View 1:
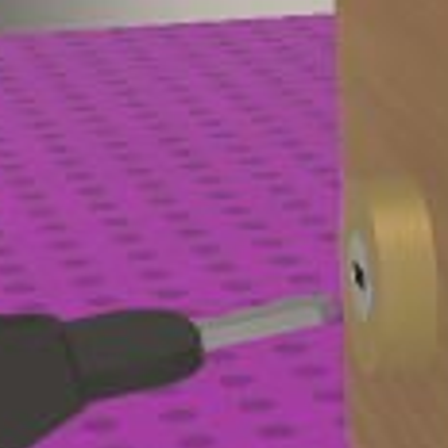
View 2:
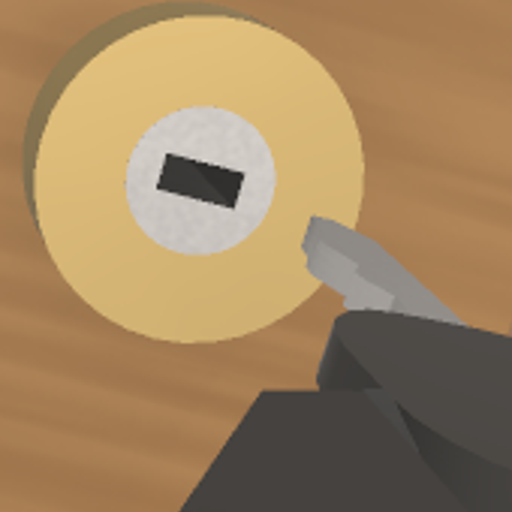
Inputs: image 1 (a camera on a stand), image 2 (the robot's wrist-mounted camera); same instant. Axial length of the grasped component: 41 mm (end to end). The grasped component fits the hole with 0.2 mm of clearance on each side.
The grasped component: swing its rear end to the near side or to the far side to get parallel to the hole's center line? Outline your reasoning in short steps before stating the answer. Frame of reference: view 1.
If it were straight, the grasped component would be seen about 79° from end-on
It's seen about 73° from end-on
Its rear end leans 79 - 73 = 6° to the near side, so its tip points to the far side
Answer: far side
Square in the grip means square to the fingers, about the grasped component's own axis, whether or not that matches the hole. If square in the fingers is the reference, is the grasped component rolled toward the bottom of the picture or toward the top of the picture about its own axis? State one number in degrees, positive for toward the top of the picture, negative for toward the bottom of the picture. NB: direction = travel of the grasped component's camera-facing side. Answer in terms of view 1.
-15
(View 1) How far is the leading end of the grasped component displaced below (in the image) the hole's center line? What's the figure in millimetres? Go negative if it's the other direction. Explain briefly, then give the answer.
Tip at [333, 303], hole at [359, 276]
Gap along the axis ≈ 5.5 mm
Pushed straight in, it lands at [374, 299]
Its miss has a component of 23.9 px toward the bottom of the picture
Scale that way ≈ 7.38 px/mm
Offset = 23.9 / 7.38 = 3.2 mm
Answer: 3.2
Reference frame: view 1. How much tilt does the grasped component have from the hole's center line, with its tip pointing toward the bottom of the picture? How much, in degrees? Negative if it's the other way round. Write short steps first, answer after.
Tip at [333, 303]
30 mm back along its center line: [111, 353]
If it were straight, that would be at [103, 324]
The difference has a component of 29.6 px toward the bottom of the picture
At about 7.76 px/mm, that's 29.6 / 7.76 = 3.8 mm
Its rear end leans asin(3.8 / 30) = 7° that way, so its tip points toward the top of the picture
Answer: -7
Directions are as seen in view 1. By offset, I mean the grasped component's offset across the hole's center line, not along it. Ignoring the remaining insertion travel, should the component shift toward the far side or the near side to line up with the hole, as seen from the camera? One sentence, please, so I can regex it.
It should shift toward the far side.
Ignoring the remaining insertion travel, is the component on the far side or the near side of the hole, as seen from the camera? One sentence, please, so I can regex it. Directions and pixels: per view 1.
It is on the near side.
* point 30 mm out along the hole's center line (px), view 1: [137, 296]
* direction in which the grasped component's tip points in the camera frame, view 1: [0.89, -0.22, 0.40]
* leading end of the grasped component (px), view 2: [316, 233]
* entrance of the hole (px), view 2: [200, 181]
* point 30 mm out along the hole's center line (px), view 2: [310, 300]
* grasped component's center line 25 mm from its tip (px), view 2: [473, 386]
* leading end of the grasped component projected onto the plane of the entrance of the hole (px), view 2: [296, 213]
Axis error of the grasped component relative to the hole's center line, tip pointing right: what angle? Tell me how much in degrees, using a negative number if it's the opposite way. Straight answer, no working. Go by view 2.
-6
